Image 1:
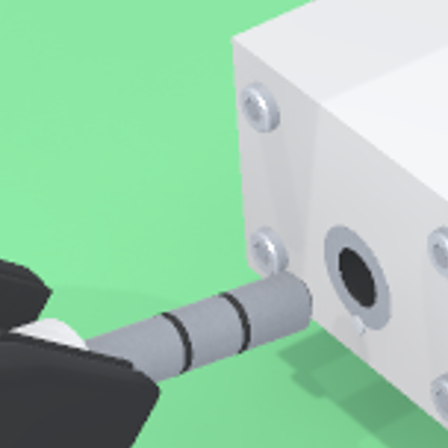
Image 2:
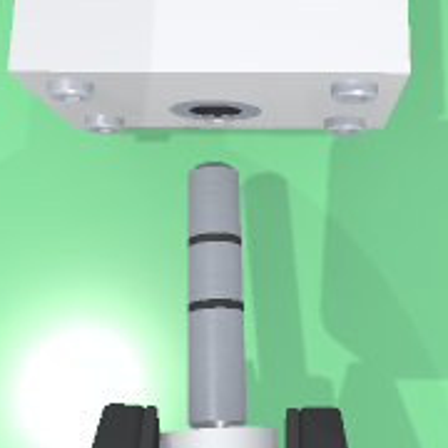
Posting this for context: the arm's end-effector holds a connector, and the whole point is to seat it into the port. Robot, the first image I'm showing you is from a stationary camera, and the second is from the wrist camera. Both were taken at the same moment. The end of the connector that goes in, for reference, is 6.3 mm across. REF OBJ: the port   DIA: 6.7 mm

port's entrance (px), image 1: (357, 277)
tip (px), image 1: (299, 298)
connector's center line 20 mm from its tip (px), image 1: (145, 353)
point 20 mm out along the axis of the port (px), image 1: (199, 354)
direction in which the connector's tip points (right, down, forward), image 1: [0.77, -0.33, 0.54]
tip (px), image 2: (213, 167)
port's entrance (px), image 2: (215, 110)
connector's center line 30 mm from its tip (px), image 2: (217, 432)
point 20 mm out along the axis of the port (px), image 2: (211, 273)
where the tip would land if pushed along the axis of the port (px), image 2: (214, 109)
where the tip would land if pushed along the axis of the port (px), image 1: (357, 270)
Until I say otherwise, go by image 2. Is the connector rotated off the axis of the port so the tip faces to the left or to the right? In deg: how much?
left, 2.5 degrees
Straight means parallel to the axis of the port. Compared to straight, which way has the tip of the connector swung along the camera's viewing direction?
Away from the camera
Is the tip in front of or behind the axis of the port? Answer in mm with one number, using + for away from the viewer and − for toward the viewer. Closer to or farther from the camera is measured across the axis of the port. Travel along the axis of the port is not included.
-1
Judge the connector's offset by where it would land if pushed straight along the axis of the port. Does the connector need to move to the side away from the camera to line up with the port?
Yes
